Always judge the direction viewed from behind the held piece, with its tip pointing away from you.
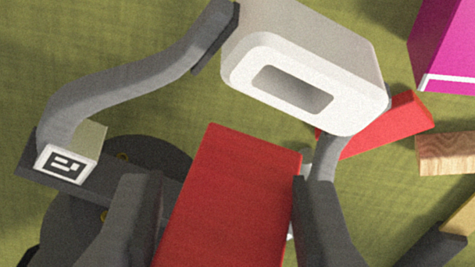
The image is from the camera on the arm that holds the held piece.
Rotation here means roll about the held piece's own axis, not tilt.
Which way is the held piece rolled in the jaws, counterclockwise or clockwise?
clockwise
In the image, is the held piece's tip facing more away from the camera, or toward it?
away
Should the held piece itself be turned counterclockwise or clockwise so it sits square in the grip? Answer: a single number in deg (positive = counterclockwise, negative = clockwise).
12
